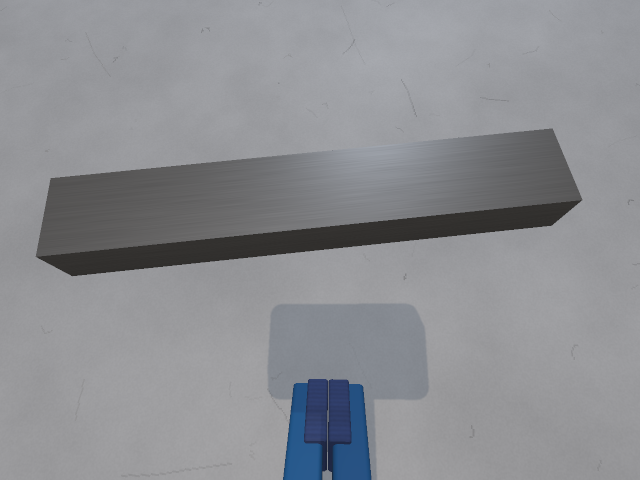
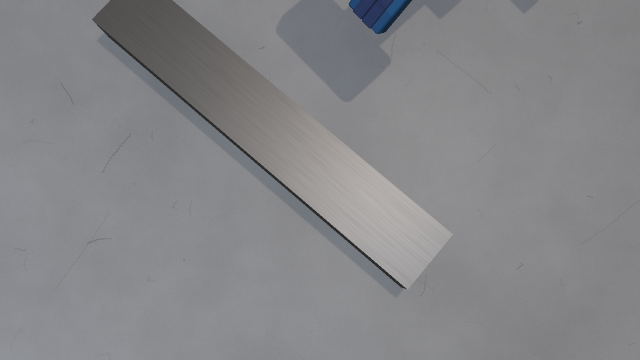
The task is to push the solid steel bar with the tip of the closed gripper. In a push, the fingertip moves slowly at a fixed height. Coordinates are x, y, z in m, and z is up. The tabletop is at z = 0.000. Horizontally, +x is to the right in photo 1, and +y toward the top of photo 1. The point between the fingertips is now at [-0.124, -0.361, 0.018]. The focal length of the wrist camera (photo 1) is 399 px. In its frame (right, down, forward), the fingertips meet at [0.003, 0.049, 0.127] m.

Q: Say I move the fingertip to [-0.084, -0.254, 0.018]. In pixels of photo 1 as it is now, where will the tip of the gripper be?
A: [420, 122]

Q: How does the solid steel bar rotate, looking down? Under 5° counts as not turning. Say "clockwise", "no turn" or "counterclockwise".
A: counterclockwise
